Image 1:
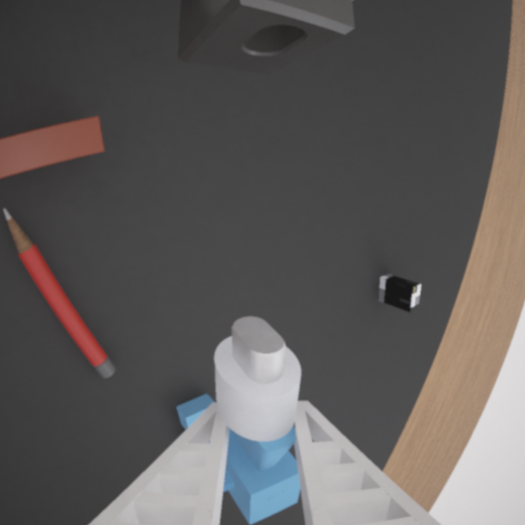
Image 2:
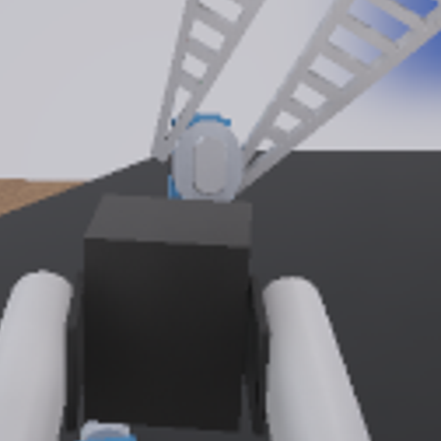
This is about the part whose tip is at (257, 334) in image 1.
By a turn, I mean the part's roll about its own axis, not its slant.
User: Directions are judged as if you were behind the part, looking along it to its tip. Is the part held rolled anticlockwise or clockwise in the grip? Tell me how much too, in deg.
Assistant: 29° clockwise
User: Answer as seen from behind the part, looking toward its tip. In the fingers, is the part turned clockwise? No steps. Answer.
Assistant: Yes
